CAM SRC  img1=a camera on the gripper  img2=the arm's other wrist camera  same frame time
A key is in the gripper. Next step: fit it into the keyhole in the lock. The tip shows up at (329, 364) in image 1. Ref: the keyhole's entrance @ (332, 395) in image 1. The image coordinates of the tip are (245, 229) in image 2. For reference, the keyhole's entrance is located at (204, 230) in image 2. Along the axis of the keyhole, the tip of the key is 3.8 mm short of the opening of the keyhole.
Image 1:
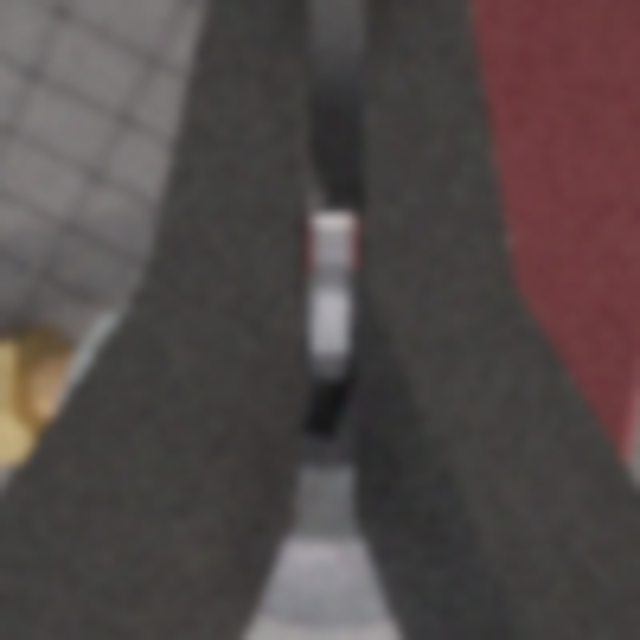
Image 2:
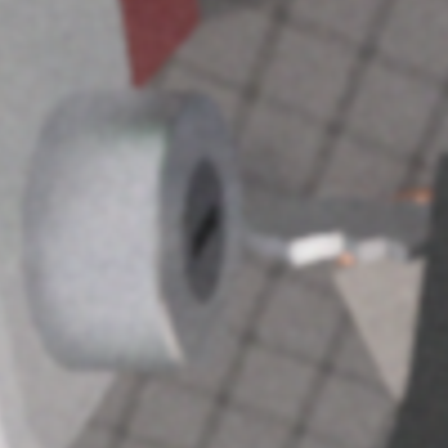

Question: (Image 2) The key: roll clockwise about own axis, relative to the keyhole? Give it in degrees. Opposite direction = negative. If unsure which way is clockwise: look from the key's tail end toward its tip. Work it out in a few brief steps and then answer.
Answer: Across its tip, its midline runs from (243, 221) to (246, 238)
Matched to the keyhole, that would run from (244, 219) to (245, 240)
So it's rolled about 15° anticlockwise
Answer: -15
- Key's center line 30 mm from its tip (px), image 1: (336, 66)
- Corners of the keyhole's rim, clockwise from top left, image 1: (330, 351), (363, 357), (334, 441), (299, 434)
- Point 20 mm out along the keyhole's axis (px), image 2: (418, 231)
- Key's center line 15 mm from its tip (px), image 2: (406, 234)
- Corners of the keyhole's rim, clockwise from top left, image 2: (215, 199), (218, 224), (194, 263), (190, 237)
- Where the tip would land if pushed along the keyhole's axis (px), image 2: (204, 229)
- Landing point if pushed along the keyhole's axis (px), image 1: (331, 395)
